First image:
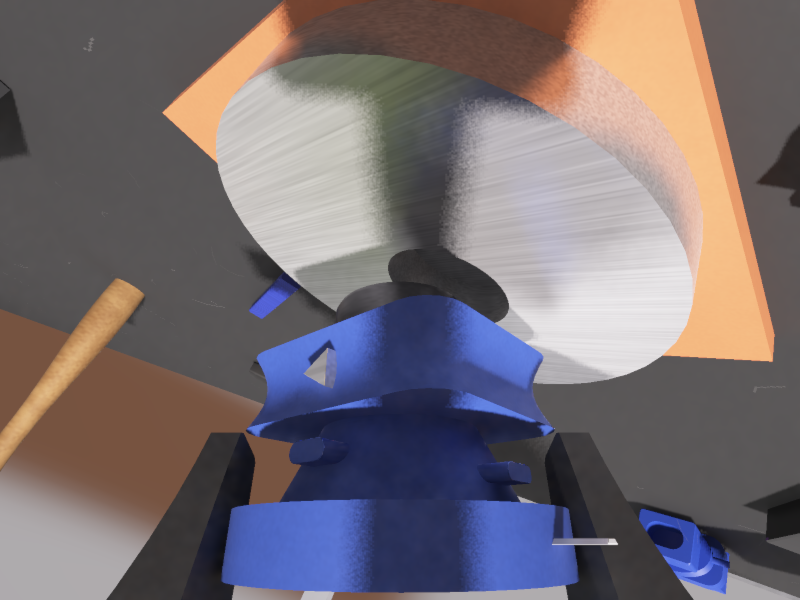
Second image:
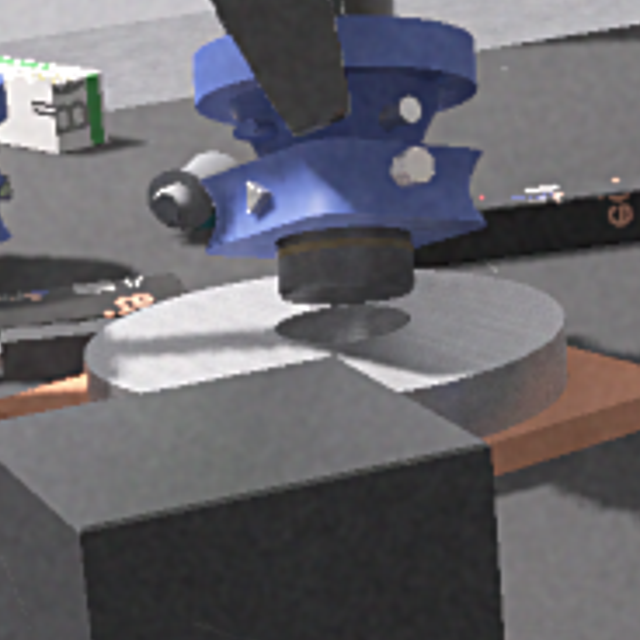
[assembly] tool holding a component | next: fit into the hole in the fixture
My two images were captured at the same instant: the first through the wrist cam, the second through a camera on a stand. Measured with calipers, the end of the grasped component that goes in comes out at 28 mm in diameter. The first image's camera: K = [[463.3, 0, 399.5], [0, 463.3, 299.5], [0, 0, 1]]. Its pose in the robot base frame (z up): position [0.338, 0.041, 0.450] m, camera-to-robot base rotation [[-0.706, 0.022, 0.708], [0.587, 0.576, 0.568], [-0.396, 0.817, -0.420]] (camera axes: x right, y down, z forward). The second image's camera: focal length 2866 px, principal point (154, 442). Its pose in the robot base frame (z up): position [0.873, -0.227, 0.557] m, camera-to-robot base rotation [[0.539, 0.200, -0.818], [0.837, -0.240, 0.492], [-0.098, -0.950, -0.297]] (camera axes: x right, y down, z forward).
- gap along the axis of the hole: 7.9 mm
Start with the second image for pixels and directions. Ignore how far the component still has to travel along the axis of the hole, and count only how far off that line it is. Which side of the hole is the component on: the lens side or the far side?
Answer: the lens side
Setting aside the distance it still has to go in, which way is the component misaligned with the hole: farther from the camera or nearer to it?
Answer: Nearer
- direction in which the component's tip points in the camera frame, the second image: [0.05, 0.99, -0.10]
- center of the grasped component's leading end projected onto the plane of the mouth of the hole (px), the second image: (350, 332)
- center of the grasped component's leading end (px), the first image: (400, 311)
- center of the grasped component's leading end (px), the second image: (347, 295)
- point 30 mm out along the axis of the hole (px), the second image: (330, 181)
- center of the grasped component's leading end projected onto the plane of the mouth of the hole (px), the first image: (413, 282)
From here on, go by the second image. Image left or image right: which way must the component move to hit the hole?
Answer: Image left
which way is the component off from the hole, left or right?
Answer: right
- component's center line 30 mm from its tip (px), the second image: (338, 149)
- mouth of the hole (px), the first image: (446, 290)
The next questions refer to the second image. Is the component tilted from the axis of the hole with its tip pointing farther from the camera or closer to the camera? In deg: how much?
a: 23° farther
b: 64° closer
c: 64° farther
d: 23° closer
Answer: d
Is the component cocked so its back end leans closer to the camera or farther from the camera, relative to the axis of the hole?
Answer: farther
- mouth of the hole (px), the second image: (342, 323)
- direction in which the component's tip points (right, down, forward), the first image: [0.00, -0.89, 0.46]
